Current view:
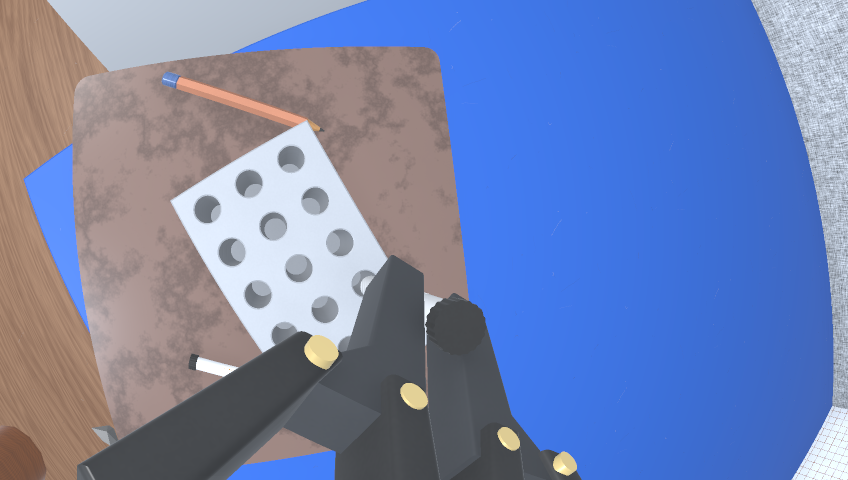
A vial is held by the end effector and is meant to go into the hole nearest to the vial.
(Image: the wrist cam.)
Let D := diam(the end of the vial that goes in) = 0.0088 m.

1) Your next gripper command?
It's lined up and straight, so guide it straight in.
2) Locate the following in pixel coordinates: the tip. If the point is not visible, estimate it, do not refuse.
[370, 286]
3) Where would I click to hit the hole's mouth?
[365, 283]
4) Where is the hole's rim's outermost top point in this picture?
[365, 270]
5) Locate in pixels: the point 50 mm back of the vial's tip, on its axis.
[401, 301]
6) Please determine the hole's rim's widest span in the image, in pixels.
26 px
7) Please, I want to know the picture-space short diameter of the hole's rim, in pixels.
26 px
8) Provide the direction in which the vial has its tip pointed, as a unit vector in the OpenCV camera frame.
[-0.31, 0.02, 0.95]
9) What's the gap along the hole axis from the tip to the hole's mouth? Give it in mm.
Unclear when looking along the axis: probably 4 to 23 mm. A side view would settle it.
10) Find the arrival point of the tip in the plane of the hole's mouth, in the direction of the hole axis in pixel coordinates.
[367, 284]
